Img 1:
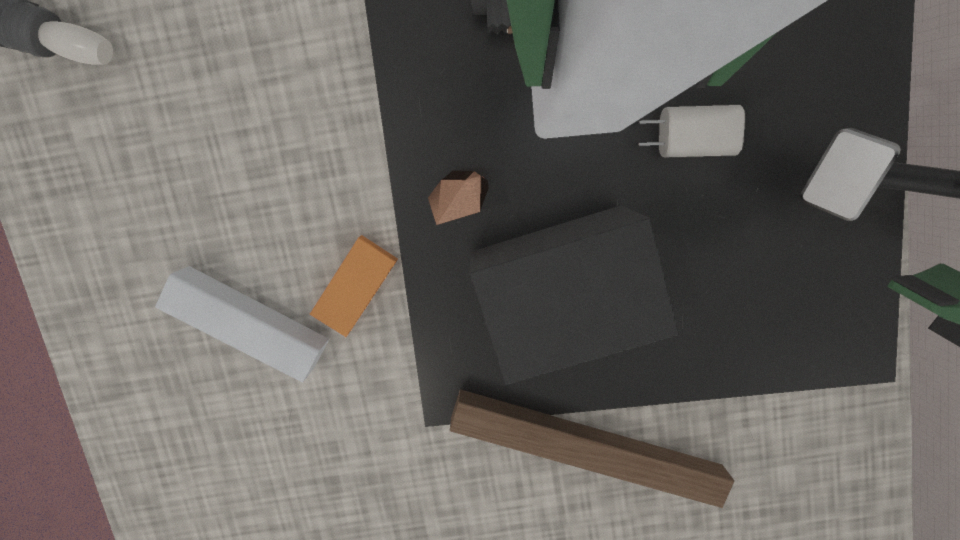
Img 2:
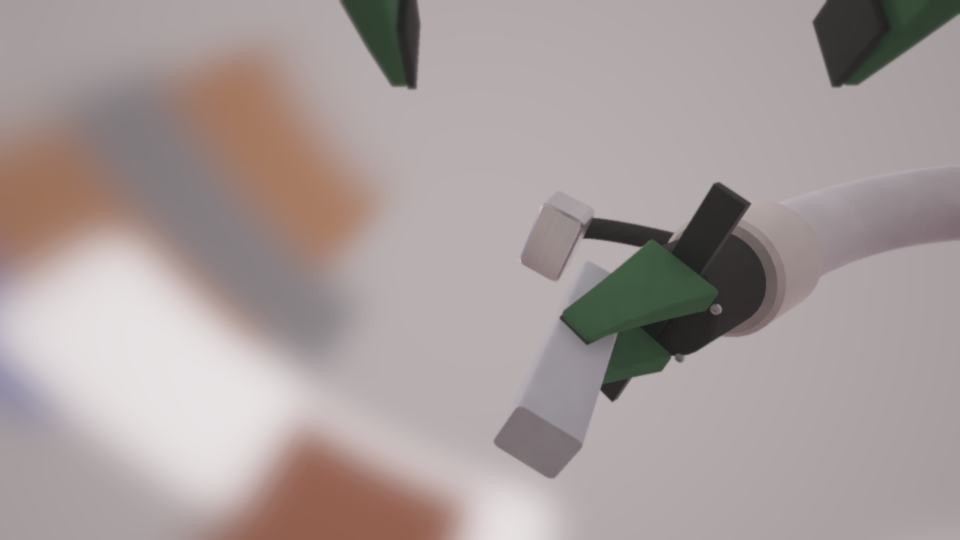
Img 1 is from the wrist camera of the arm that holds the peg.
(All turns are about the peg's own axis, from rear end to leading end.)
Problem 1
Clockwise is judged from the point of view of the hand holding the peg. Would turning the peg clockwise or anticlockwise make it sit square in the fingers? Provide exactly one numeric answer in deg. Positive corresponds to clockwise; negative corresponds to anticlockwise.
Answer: 5
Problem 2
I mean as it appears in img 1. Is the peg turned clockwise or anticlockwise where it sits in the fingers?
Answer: Anticlockwise
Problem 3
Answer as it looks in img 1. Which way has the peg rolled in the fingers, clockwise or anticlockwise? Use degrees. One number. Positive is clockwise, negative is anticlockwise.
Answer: -5
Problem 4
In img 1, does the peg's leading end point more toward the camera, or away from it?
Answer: Away
